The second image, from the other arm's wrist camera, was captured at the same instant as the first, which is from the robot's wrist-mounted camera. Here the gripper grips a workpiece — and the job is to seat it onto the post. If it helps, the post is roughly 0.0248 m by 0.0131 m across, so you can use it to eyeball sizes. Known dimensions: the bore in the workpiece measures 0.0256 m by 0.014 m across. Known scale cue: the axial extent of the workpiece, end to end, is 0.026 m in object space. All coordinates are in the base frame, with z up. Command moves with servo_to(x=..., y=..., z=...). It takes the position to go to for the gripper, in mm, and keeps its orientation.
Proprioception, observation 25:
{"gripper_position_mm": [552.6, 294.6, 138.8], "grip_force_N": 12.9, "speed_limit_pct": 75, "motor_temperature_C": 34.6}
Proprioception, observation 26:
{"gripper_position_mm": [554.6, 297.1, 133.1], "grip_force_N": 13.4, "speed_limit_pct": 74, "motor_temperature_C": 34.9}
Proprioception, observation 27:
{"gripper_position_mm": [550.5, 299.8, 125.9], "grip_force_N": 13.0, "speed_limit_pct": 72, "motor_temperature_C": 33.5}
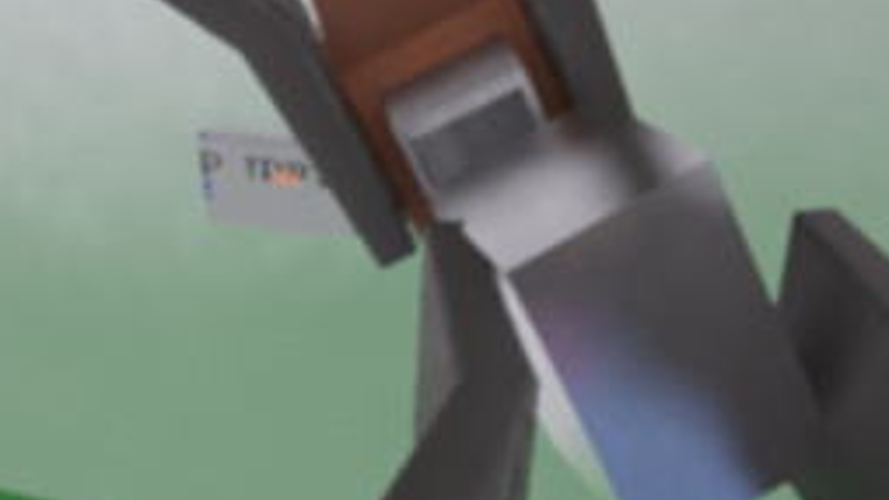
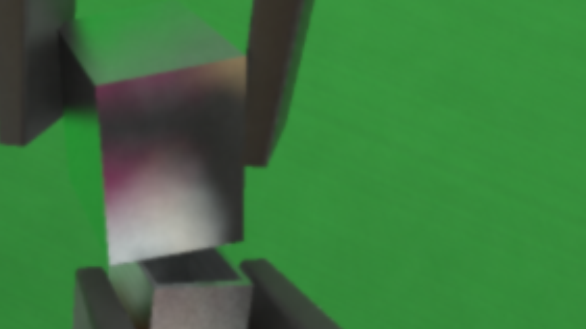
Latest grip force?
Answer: 13.0 N

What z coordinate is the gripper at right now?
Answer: 125.9 mm
